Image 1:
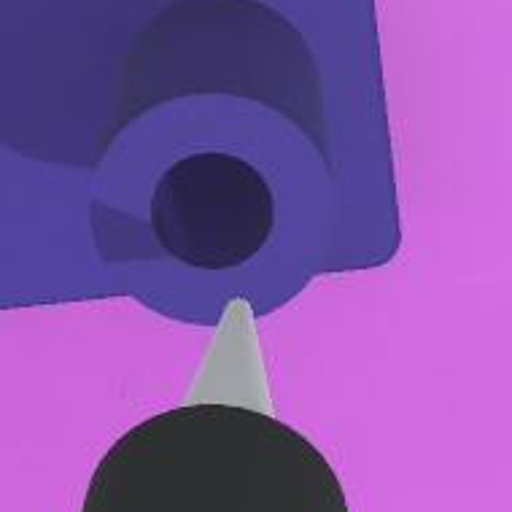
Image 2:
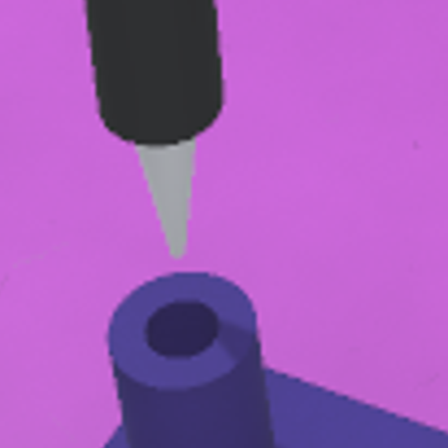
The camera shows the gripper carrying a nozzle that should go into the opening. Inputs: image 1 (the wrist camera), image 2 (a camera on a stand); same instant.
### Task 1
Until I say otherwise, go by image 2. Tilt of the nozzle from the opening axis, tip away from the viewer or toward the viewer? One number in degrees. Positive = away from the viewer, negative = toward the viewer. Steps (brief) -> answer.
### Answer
Tip at (177, 252)
50 mm back along its center line: (151, 12)
If it were straight, that would be at (137, 10)
The difference has a component of 4.4 px toward the viewer
At about 4.98 px/mm, that's 4.4 / 4.98 = 0.9 mm
Its back end leans asin(0.9 / 50) = 1° that way, so its tip points away from the viewer
Answer: +1
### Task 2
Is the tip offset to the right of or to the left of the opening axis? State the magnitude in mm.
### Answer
Right, 1.3 mm
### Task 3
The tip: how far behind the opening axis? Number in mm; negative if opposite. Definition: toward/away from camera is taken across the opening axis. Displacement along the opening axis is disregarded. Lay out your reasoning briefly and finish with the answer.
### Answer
Image 2: tip at (177, 252), opening at (182, 329)
Image 1: tip at (238, 309), opening at (212, 211)
Let g be the gap along the axis, d the offset away from image 2's camera, and s the offset to the right in image 2
s ≈ 1.3 mm
In image 2 it looks 11.2 mm out along the axis: 0.65 g + 0.76 d = 11.2
In image 1 it looks 2.8 mm across the axis (right is positive): 0.75 d - 0.66 s = 2.8
Solving: g = 11.5 mm, d = 4.9 mm
Answer: +4.9
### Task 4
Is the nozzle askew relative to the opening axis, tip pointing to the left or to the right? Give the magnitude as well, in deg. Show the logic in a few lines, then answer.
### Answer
Tip at (177, 252)
50 mm back along its center line: (151, 12)
If it were straight, that would be at (137, 10)
The difference has a component of 13.8 px to the right
At about 7.26 px/mm, that's 13.8 / 7.26 = 1.9 mm
Its back end leans asin(1.9 / 50) = 2° that way, so its tip points to the left
Answer: Left, 2°
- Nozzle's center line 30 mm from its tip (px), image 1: (217, 504)
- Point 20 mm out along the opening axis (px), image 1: (206, 305)
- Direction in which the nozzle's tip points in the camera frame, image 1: [0.06, -0.21, 0.98]
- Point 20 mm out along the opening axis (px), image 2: (166, 239)
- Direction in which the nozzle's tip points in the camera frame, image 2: [-0.01, 0.75, 0.66]
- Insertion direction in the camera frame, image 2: [0.04, 0.76, 0.65]
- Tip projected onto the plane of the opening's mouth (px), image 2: (186, 303)
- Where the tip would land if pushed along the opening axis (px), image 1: (239, 256)
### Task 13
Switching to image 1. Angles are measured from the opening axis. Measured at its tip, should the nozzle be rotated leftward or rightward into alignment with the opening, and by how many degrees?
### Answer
Leftward, 2°
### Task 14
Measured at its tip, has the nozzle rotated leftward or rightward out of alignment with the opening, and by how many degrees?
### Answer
Rightward, 2°
